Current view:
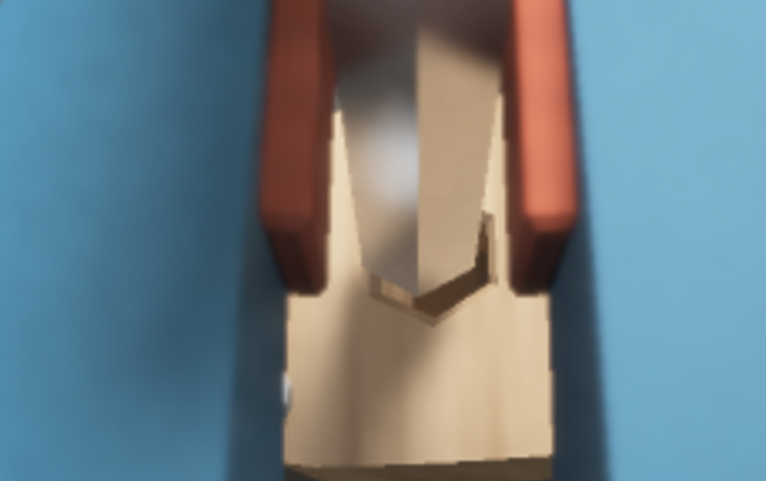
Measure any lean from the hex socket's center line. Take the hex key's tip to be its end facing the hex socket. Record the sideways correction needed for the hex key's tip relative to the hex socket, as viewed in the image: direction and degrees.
Right, 13°
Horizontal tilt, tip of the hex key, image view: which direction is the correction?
Right
